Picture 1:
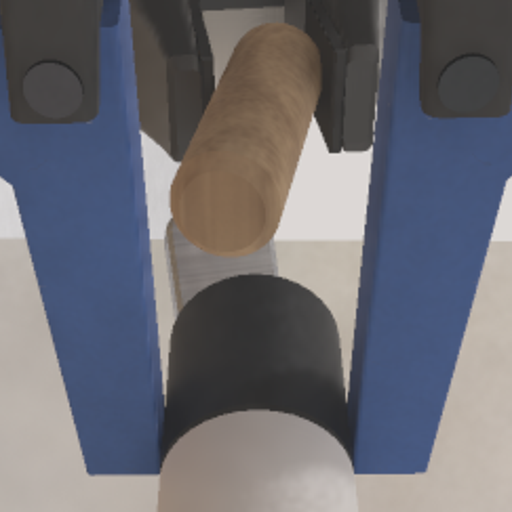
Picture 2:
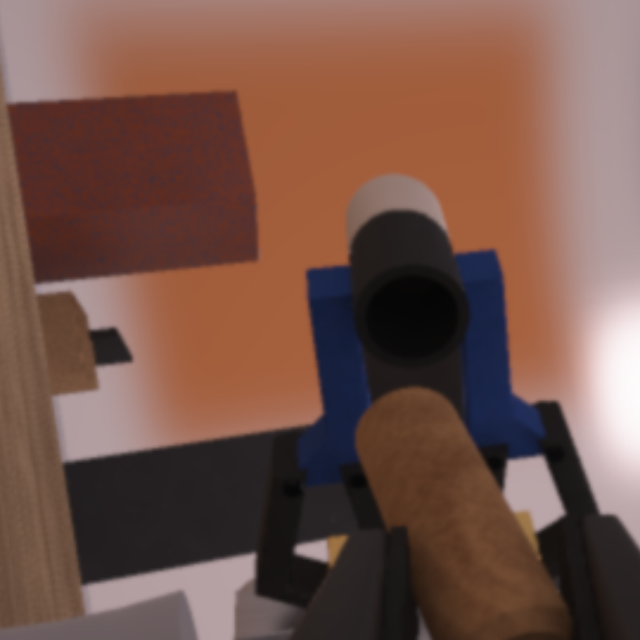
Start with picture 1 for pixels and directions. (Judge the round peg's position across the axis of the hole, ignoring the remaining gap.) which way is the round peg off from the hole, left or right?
left
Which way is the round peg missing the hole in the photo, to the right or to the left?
It's missing it to the left.
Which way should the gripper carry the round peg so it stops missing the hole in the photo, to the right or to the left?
It should carry it to the right.
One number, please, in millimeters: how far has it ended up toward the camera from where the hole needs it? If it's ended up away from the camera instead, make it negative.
+2 mm
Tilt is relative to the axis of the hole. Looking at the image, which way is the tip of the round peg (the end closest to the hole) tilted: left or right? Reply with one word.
left
